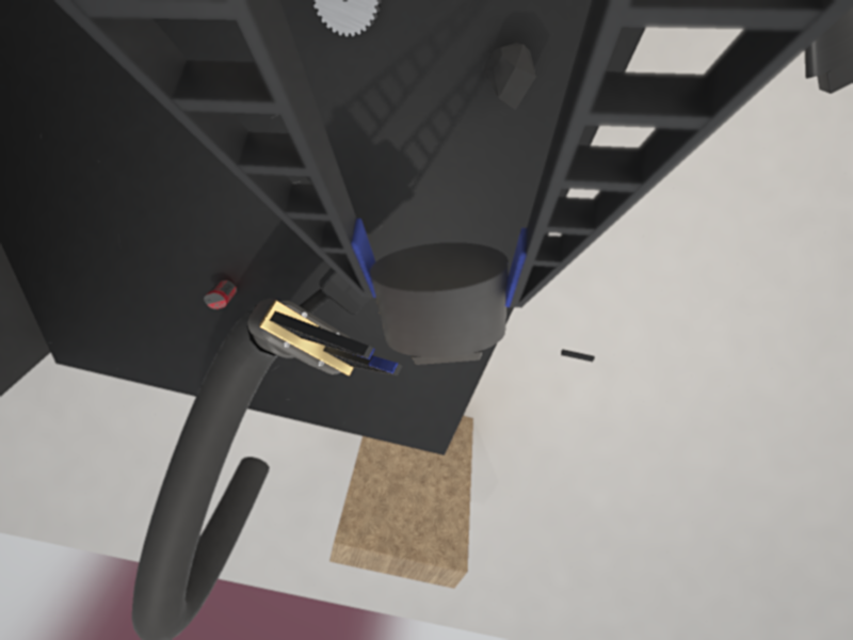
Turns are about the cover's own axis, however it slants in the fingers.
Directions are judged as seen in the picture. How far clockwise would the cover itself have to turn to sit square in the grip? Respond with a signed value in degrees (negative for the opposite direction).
+9
